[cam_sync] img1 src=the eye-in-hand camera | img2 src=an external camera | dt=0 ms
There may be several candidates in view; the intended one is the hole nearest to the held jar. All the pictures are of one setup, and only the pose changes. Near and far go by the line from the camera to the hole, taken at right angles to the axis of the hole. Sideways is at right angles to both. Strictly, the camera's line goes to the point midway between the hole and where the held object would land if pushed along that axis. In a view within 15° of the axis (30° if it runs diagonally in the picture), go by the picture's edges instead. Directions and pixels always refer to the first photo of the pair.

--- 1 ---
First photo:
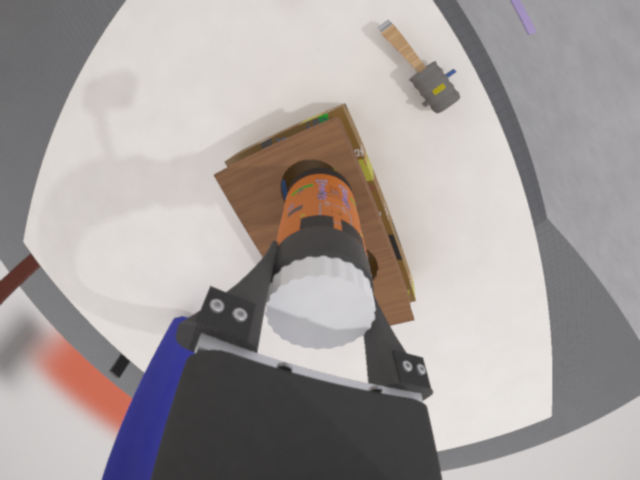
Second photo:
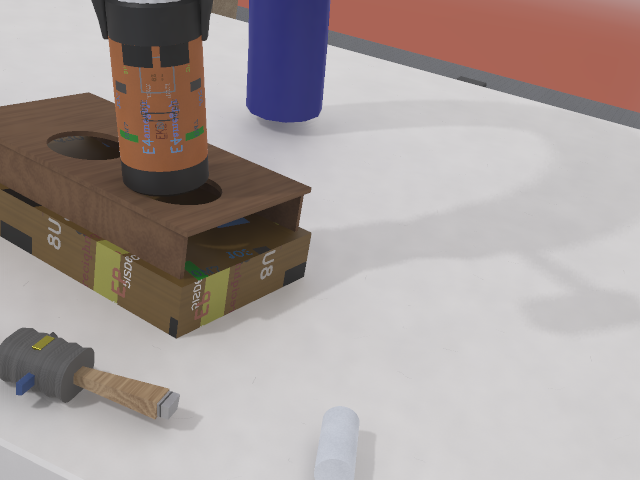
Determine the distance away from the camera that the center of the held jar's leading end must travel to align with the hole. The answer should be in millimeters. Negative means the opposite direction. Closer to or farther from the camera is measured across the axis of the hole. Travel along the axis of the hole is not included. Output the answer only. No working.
0
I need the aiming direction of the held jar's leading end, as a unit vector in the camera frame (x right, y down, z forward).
[0.00, -0.54, 0.84]

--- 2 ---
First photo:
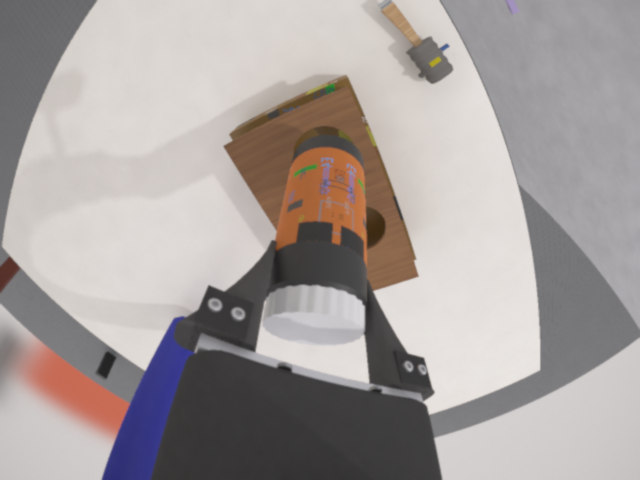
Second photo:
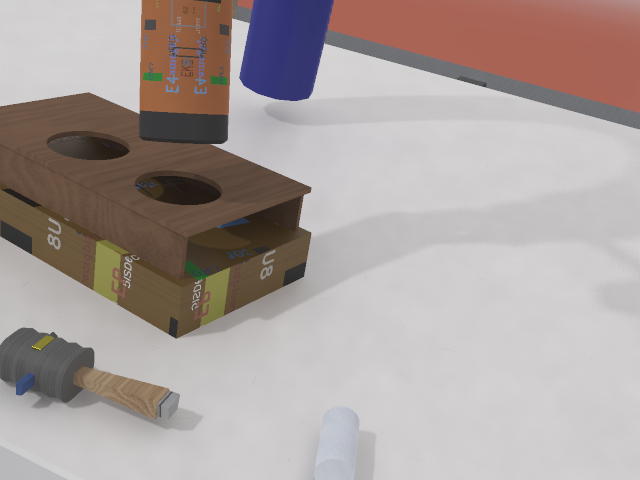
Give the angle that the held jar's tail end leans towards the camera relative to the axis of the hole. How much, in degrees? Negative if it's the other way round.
-17.3
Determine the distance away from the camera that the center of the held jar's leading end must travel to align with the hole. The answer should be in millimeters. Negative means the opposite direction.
7
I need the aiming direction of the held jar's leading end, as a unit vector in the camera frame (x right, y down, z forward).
[0.08, -0.80, 0.59]

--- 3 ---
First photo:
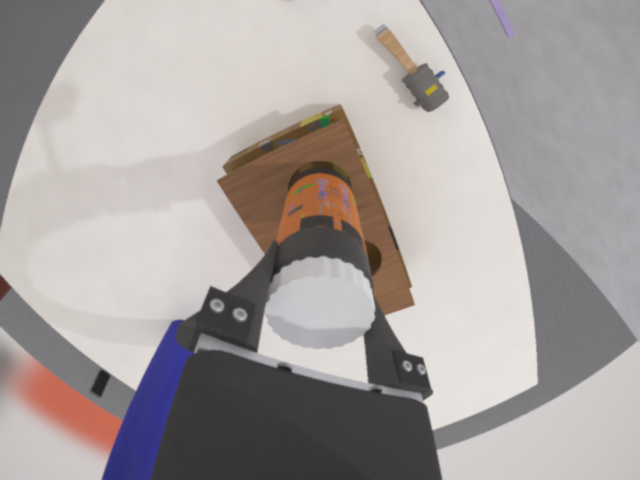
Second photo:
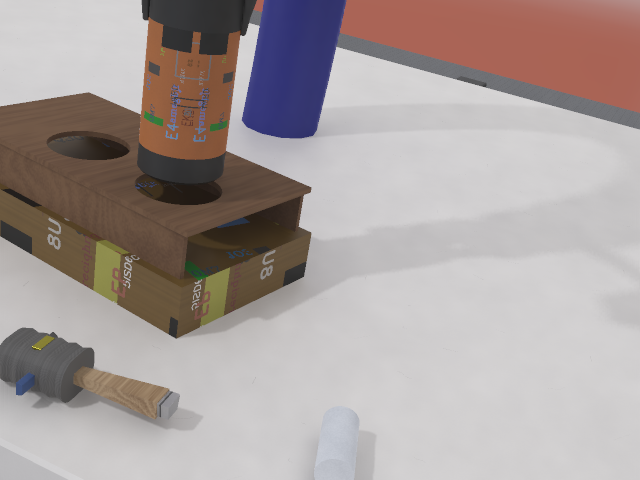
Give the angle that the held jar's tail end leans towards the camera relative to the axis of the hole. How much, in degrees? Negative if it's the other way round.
0.0
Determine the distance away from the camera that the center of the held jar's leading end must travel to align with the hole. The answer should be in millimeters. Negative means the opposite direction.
0
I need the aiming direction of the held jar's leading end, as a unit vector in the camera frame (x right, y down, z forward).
[0.00, -0.55, 0.84]

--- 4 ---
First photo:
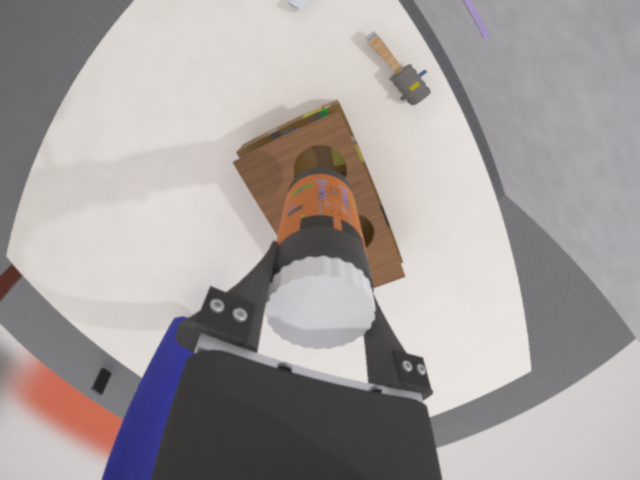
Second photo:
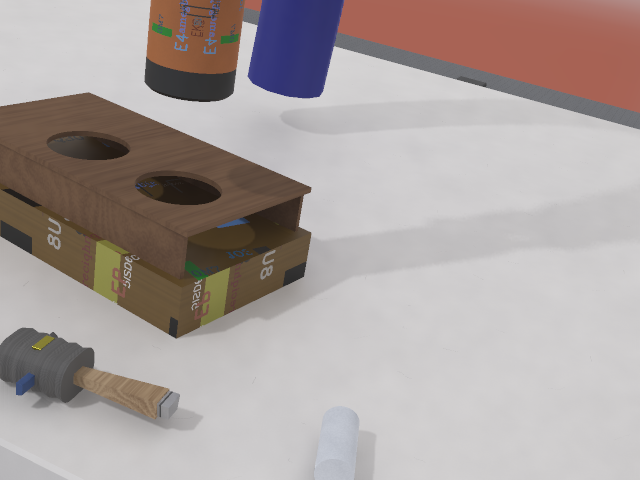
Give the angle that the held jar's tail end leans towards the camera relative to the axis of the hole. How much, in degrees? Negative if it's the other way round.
0.0
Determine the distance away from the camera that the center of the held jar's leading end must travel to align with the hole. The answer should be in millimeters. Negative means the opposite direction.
0
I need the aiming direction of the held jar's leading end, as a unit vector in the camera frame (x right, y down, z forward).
[0.00, -0.54, 0.84]

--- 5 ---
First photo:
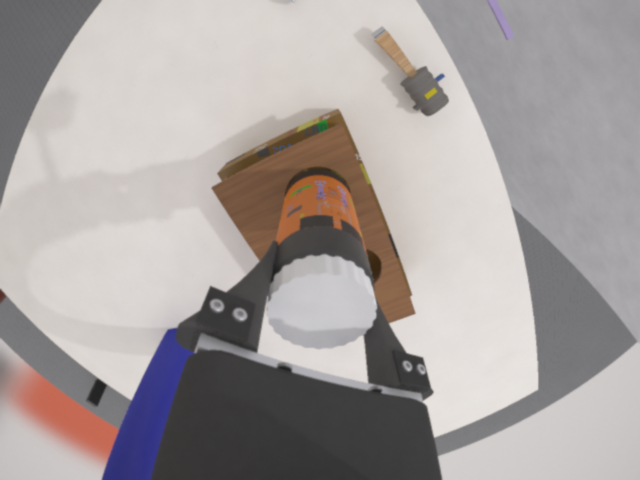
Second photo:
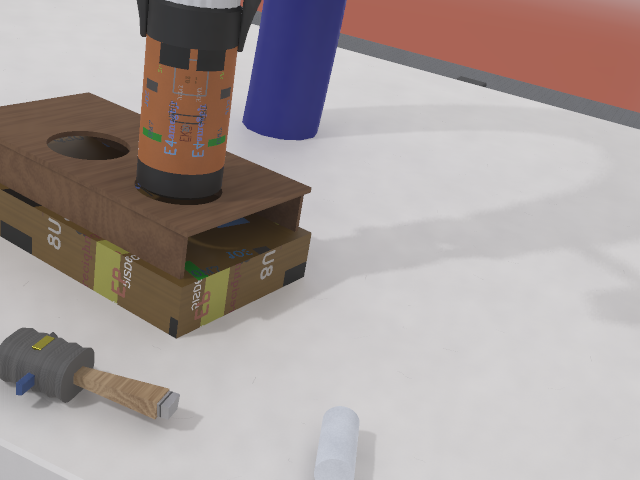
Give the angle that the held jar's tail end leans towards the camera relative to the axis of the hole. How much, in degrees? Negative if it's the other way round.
-0.3
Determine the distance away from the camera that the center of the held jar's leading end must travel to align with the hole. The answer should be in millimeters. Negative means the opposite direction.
0
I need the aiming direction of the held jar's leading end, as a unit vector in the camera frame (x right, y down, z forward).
[-0.02, -0.53, 0.85]
